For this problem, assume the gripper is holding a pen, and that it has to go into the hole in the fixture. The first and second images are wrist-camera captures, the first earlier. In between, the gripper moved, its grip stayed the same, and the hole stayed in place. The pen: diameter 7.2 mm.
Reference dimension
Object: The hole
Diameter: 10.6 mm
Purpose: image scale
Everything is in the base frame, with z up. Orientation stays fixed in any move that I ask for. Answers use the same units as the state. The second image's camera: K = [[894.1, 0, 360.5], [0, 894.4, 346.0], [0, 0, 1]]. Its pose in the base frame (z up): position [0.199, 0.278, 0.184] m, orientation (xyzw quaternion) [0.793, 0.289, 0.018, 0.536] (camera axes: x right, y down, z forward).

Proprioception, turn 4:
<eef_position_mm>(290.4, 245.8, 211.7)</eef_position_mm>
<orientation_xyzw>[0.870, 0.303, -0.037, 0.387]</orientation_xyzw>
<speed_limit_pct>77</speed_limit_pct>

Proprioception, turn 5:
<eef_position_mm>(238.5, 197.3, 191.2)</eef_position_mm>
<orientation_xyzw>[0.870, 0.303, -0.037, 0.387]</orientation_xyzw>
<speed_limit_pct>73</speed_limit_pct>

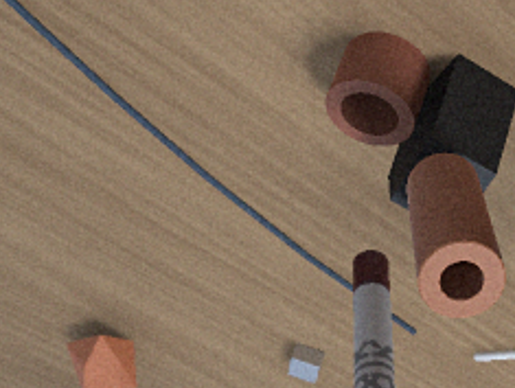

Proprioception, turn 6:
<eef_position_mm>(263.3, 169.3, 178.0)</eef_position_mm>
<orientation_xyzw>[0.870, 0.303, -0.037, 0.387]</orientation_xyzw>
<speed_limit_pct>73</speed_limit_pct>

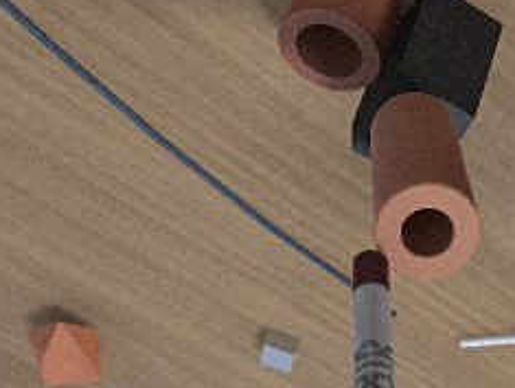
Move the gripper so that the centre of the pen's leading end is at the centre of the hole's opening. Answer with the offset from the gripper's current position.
(6.3, 8.6, -6.6)
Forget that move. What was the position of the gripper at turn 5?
(238.5, 197.3, 191.2)
